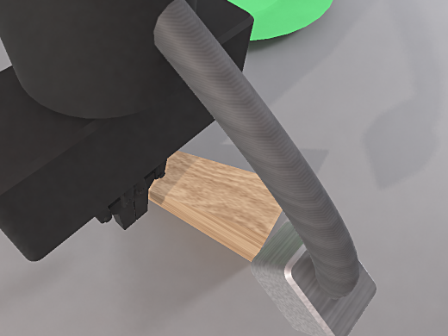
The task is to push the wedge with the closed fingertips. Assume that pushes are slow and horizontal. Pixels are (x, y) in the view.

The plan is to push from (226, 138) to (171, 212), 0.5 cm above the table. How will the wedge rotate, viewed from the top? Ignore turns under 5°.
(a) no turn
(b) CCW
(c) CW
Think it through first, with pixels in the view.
In the view, it goes mostly down.
The center of mass is at (217, 199). Projected to the push's height, it's at (215, 206).
The push's line passes left of the center of mass.
Pushing down, left of the center of mass, turns it counterclockwise.
Answer: b
